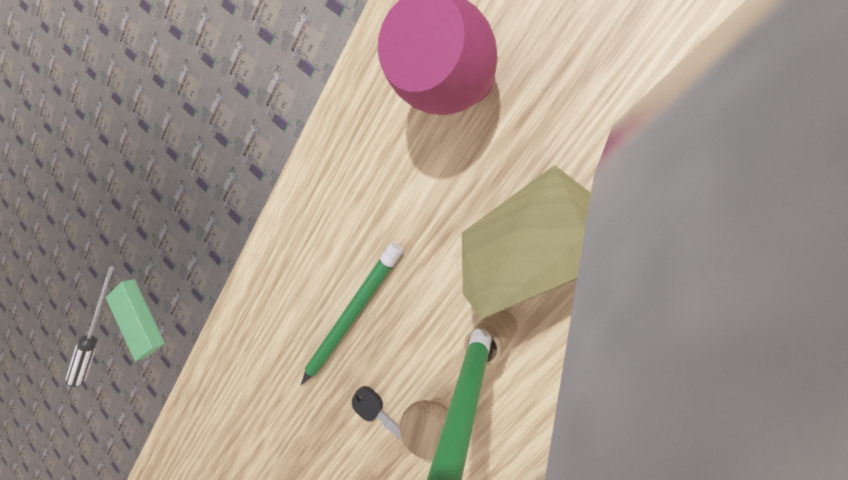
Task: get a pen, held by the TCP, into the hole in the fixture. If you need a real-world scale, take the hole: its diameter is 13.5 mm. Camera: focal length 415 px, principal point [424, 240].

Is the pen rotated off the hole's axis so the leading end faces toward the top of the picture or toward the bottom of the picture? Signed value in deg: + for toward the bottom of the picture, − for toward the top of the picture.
-9
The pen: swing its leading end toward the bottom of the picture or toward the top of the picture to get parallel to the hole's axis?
Down
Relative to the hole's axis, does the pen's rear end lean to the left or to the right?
Right
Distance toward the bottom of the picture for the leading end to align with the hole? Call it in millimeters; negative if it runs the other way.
5.8
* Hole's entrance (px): [482, 347]
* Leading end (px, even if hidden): [481, 336]
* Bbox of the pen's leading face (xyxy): [473, 329, 489, 344]
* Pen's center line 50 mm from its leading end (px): [461, 414]
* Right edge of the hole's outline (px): [497, 350]
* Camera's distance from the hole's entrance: 18.9 cm
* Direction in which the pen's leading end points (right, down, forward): [0.26, -0.28, 0.93]
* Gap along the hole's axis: 2.7 mm
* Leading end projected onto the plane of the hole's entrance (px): [483, 334]
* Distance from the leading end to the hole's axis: 5.8 mm
